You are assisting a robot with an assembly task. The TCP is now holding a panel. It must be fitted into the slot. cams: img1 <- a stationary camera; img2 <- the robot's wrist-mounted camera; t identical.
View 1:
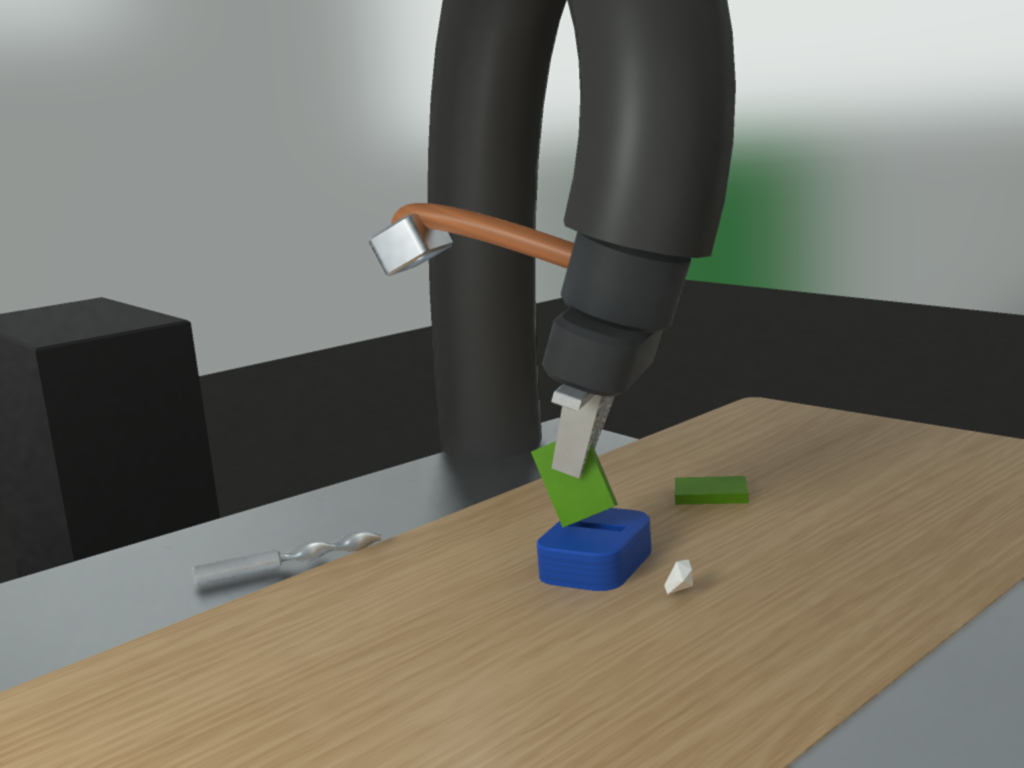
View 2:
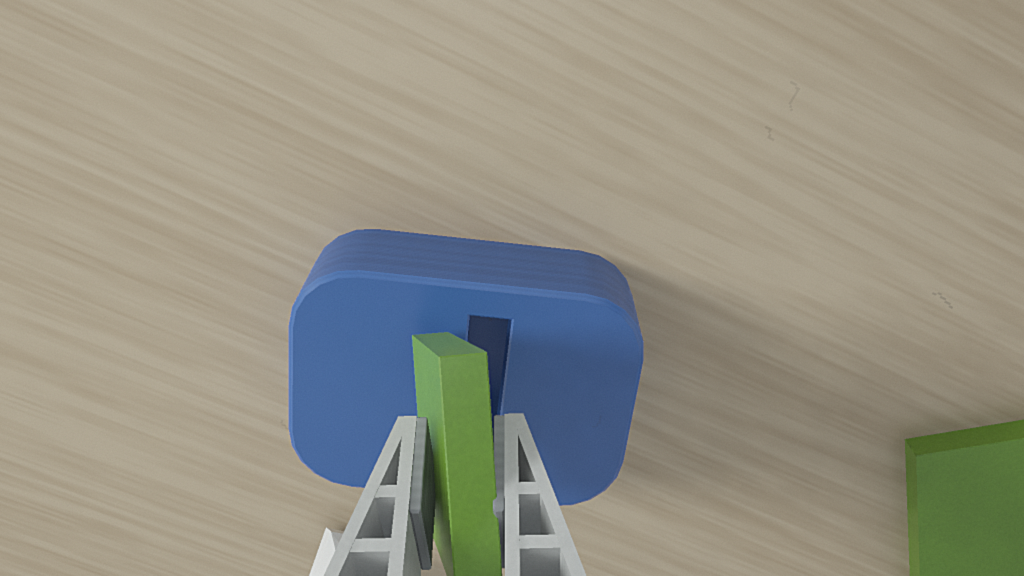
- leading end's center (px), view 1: (590, 516)
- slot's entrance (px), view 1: (595, 525)
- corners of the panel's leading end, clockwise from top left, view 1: (562, 527), (566, 525), (618, 504), (614, 506)
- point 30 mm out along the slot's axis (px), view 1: (591, 473)
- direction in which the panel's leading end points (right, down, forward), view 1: [0.38, 0.92, -0.11]
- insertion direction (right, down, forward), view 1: [0.08, 0.97, 0.24]
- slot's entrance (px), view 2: (482, 396)
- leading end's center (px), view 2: (436, 422)
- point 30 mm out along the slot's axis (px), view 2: (473, 499)
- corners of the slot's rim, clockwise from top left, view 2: (469, 316), (511, 320), (493, 469), (454, 466)
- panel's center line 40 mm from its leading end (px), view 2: (466, 469)
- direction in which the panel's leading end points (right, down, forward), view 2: [-0.19, -0.01, 0.98]
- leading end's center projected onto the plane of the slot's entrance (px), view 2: (440, 396)
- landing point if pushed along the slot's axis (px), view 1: (591, 531)

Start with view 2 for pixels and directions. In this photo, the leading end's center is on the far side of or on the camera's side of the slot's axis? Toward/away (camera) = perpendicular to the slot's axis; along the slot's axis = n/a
far side

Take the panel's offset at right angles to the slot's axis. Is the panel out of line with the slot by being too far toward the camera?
No

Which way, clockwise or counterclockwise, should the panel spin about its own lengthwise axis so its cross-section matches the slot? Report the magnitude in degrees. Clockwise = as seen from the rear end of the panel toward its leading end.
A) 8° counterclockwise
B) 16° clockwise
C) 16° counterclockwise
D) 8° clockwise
D

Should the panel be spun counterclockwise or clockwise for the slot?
Clockwise

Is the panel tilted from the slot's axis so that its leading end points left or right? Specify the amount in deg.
left, 8°

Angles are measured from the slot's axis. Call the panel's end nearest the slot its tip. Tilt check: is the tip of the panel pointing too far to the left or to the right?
left

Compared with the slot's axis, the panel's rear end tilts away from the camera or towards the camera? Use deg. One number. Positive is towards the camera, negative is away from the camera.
+26

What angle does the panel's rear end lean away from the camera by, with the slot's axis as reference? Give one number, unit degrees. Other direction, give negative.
-26
